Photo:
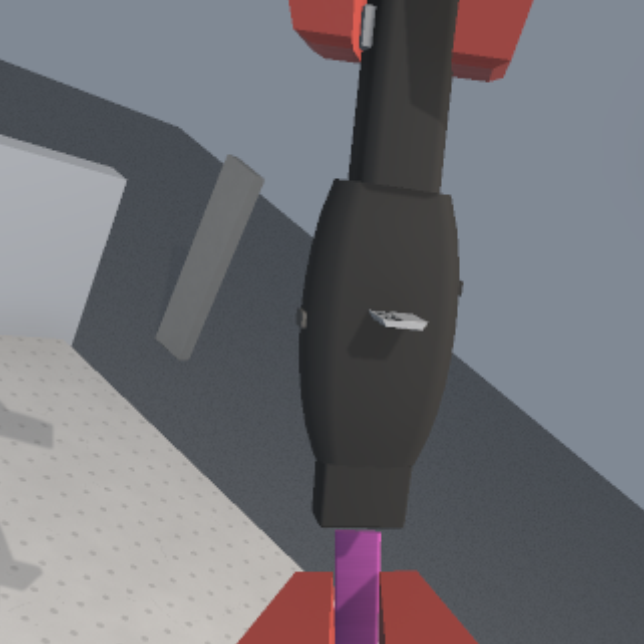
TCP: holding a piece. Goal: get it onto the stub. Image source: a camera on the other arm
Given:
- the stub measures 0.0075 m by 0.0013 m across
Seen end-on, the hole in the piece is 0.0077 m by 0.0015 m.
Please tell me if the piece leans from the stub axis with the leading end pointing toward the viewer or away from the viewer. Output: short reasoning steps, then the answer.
If it were straight, the piece would be seen about 73° from end-on
It's seen about 69° from end-on
Its rear end leans 73 - 69 = 4° toward the viewer, so its leading end points away from the viewer
Answer: Away
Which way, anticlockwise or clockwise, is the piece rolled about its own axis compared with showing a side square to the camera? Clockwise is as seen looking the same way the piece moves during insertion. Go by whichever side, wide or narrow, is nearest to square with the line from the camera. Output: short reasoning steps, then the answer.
Across its leading end, its midline runs from (315, 519) to (398, 521)
Square to the camera, that would run from (314, 515) to (400, 525)
So it's rolled about 16° anticlockwise
Answer: Anticlockwise
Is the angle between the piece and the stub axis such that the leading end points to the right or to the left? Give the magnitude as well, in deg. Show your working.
Leading end at (357, 520)
50 mm back along its center line: (400, 117)
If it were straight, that would be at (363, 116)
The difference has a component of 36.9 px to the right
At about 8.49 px/mm, that's 36.9 / 8.49 = 4.3 mm
Its rear end leans asin(4.3 / 50) = 5° that way, so its leading end points to the left
Answer: Left, 5°
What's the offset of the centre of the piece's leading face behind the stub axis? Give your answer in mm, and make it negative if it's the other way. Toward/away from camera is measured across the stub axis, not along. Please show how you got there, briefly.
Leading end at (357, 520), stub at (357, 531)
Gap along the axis ≈ 5.4 mm
Pushed straight on, it lands at (357, 555)
Its miss has a component of 24.1 px toward the viewer
Scale that way ≈ 2.12 px/mm
Offset = 24.1 / 2.12 = 11.4 mm
Answer: -11.4
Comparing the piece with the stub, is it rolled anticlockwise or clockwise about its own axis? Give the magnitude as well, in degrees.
Anticlockwise, 19°
